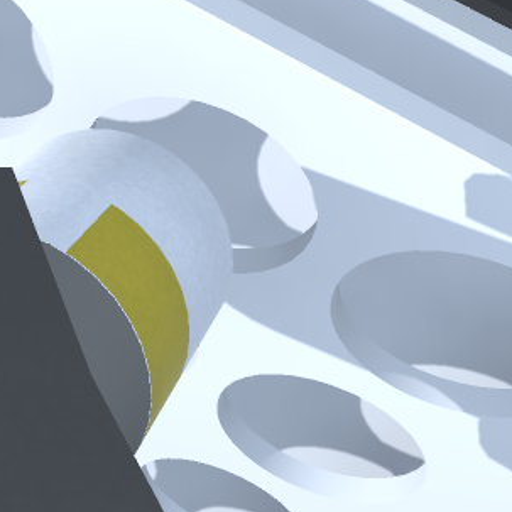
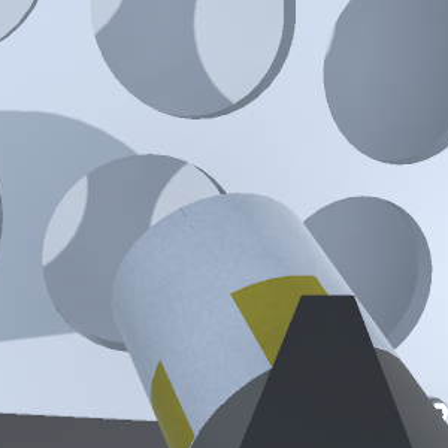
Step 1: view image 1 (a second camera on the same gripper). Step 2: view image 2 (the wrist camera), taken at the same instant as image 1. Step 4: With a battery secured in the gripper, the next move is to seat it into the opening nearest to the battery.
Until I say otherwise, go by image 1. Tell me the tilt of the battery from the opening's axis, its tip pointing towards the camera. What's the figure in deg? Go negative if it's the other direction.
-23
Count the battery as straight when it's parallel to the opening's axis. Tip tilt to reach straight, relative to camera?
23° toward the camera.
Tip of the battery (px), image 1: [111, 243]
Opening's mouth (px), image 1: [194, 189]
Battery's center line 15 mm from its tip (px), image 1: [69, 291]
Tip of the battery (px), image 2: [214, 278]
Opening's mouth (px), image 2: [147, 255]
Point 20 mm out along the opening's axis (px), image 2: [182, 288]
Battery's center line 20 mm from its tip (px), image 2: [263, 366]
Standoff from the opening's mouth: 14.7 mm
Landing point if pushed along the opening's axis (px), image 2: [186, 256]
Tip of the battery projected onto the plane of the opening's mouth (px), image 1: [150, 170]
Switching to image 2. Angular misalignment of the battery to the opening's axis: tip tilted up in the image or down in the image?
Up
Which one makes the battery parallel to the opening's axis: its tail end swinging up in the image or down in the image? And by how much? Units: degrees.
Up, 24°
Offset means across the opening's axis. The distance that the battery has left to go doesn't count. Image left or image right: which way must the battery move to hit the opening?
Image left
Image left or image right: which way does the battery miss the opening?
Image right
